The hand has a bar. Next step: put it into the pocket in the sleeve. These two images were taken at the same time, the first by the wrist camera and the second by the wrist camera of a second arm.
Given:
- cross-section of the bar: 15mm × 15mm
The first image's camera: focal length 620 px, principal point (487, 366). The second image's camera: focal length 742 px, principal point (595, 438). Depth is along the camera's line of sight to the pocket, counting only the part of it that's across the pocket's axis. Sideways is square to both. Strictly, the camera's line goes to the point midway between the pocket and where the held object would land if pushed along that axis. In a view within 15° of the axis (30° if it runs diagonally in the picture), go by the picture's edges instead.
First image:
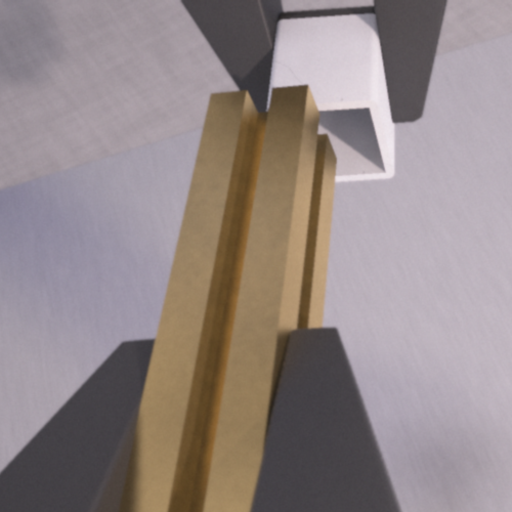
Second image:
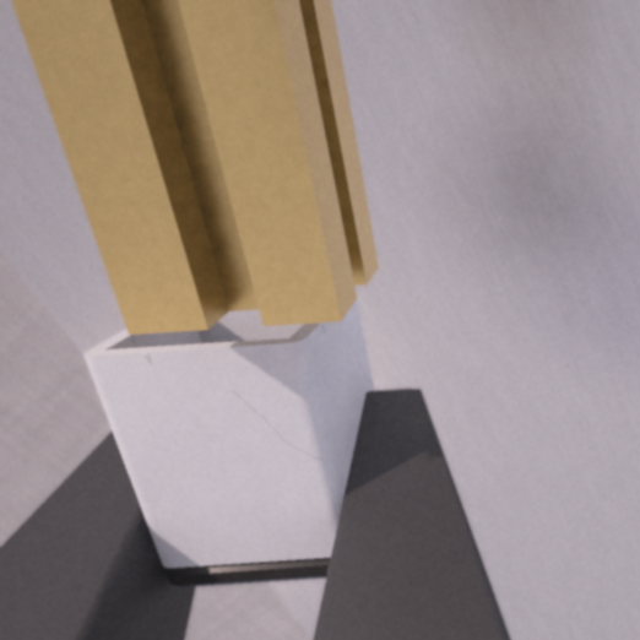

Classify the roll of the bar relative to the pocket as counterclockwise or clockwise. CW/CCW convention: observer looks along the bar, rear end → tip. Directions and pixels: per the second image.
Counterclockwise
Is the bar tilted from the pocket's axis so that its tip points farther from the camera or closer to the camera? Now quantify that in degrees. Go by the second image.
2° farther
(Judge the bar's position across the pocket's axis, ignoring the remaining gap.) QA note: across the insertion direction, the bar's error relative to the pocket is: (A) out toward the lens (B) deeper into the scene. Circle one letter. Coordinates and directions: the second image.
A
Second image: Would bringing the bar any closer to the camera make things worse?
Yes
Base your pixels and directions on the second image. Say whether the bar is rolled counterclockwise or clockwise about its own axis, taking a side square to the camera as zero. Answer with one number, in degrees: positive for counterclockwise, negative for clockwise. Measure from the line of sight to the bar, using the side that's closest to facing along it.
-21
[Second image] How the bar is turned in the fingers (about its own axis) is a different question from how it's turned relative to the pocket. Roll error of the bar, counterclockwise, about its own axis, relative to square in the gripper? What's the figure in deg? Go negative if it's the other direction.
2
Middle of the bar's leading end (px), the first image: (277, 128)
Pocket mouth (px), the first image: (334, 145)
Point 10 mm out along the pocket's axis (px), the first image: (332, 190)
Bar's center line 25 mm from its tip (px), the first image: (259, 253)
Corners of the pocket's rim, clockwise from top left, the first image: (276, 113), (369, 107), (386, 172), (304, 178)
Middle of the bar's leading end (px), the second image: (268, 297)
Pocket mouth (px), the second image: (234, 317)
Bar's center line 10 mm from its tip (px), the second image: (235, 166)
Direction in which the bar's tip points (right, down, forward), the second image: [0.04, 0.88, 0.47]
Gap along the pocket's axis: 3.6 mm
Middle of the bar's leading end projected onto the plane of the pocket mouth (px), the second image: (279, 340)
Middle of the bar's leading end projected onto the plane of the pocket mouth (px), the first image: (279, 111)
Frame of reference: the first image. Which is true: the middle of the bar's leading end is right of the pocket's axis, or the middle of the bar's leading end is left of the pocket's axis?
Left
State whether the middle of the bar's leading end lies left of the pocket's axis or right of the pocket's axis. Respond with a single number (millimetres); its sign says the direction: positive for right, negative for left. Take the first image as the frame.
-9.3
